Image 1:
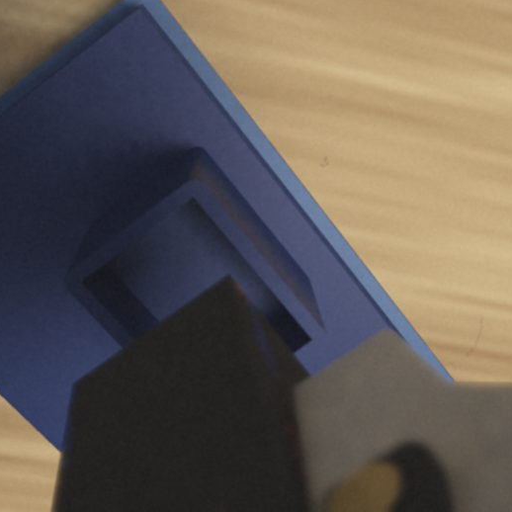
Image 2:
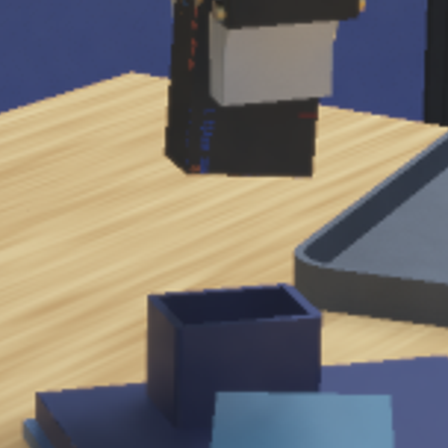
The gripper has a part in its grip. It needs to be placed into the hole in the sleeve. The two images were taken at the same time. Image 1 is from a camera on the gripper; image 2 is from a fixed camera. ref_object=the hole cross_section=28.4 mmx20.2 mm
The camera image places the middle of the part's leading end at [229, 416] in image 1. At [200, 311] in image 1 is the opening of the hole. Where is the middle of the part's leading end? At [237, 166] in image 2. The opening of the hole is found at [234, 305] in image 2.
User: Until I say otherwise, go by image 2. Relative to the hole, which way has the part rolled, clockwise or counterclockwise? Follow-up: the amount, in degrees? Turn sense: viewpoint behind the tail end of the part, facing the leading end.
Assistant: 2° clockwise

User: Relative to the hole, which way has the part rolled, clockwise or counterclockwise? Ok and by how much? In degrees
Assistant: 2° clockwise

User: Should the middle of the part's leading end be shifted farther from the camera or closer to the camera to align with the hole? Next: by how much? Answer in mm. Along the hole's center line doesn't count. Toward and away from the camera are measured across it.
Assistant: 4 mm closer

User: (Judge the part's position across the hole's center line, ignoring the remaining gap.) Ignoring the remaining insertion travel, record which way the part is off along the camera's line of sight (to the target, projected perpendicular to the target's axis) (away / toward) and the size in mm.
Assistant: Away, 4 mm

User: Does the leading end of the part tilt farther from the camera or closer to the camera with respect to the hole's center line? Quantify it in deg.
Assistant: 4° closer

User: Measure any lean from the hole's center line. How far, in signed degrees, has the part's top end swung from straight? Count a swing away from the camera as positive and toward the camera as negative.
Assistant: +4°

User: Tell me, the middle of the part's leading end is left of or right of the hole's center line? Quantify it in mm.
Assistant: 0 mm

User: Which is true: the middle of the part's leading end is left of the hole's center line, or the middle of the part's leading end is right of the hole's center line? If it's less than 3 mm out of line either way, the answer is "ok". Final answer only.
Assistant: ok

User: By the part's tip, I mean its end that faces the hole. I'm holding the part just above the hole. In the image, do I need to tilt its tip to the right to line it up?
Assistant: Yes

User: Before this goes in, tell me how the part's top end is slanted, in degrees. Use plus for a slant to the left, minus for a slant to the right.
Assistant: -3°
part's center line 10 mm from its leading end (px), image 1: [240, 475]
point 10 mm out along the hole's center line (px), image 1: [198, 343]
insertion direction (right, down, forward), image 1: [-0.11, -0.29, 0.95]
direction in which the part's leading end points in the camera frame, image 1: [-0.19, -0.32, 0.93]
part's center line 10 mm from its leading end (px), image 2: [241, 121]
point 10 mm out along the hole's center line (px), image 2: [234, 261]
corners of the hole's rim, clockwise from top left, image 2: [157, 296], [282, 286], [311, 314], [183, 325]
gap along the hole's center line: 30 mm
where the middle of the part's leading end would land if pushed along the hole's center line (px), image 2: [235, 299]
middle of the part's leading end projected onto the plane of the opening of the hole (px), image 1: [225, 304]
